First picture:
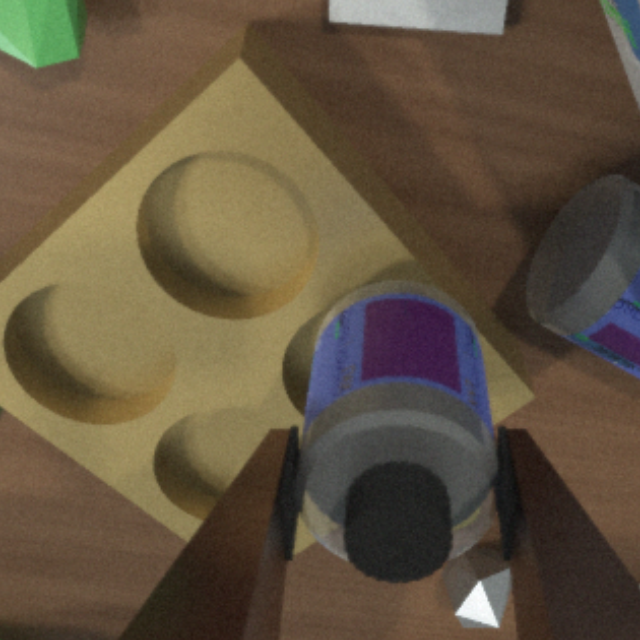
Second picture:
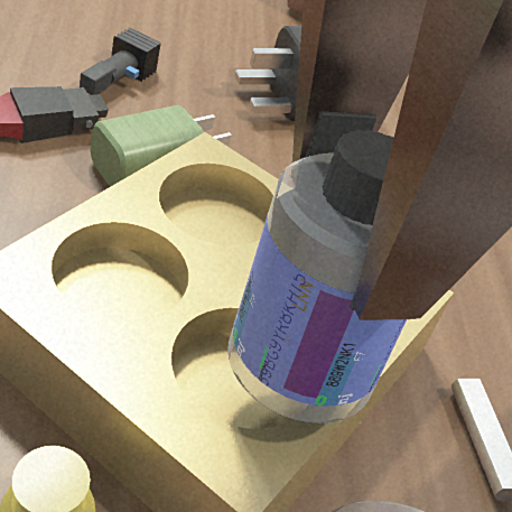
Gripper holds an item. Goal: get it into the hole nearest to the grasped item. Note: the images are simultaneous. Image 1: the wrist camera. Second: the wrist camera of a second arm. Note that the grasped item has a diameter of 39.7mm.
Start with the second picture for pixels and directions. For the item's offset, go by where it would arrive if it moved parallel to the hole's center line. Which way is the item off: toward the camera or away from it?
Toward the camera, 1.4 mm.
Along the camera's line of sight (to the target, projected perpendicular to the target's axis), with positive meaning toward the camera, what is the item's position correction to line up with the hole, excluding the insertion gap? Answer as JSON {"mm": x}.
{"mm": -1.4}
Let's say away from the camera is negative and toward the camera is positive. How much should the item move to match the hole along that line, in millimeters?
-1.4 mm
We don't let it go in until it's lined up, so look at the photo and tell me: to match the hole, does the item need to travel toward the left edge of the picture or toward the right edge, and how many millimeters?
Toward the left edge, 14.0 mm
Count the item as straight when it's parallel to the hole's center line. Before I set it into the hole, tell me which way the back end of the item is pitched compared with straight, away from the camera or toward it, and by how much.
Away from the camera by 4°
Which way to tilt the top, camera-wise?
Toward the camera.
